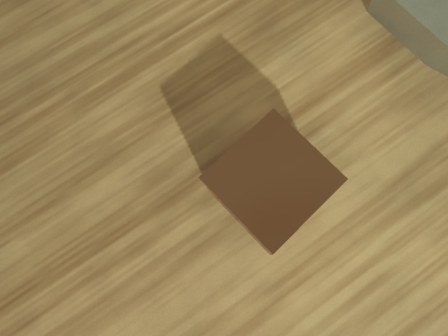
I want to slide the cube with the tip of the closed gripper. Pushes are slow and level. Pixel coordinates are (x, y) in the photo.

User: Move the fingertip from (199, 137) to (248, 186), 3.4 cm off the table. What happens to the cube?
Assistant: It slides, and turns counterclockwise by about 35° (seen from above).
